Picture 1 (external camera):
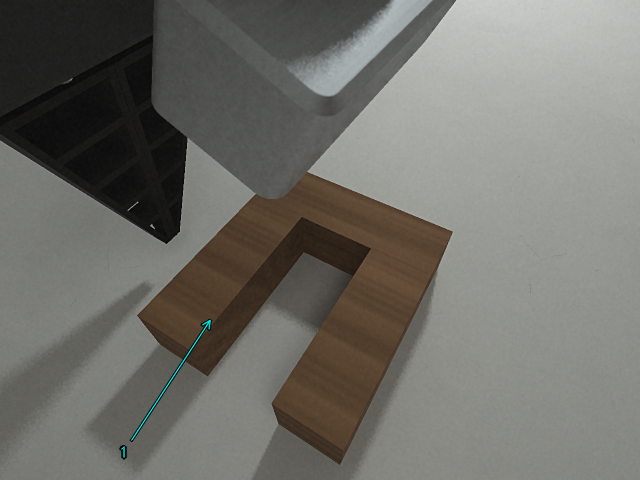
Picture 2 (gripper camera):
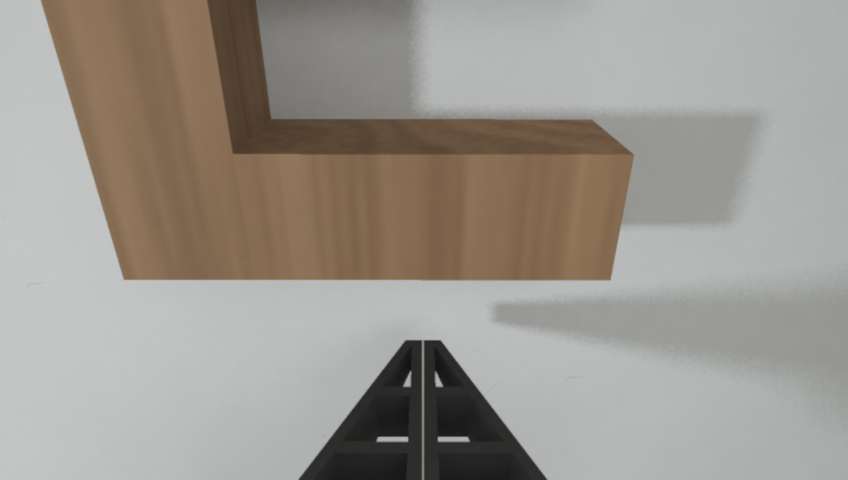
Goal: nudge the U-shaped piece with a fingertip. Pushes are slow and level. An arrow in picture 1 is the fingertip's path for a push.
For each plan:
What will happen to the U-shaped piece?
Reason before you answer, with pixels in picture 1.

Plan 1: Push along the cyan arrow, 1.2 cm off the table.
Center of mass: (314, 278)
Path: (131, 440) to (210, 320)
Looking along the push, its line passes 3.4 cm left of the center of mass.
Pushing on the left turns it clockwise.
Answer: It slides, and turns clockwise by about 10° (seen from above).
